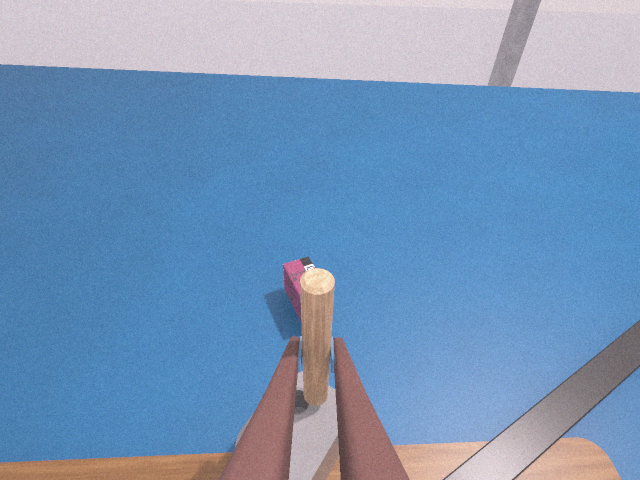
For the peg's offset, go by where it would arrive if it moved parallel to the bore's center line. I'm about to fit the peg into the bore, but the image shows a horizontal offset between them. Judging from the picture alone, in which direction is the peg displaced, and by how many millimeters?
Right, 7.3 mm.
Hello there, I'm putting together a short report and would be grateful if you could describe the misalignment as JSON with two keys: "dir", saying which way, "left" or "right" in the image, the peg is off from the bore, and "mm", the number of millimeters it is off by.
{"dir": "right", "mm": 7.3}
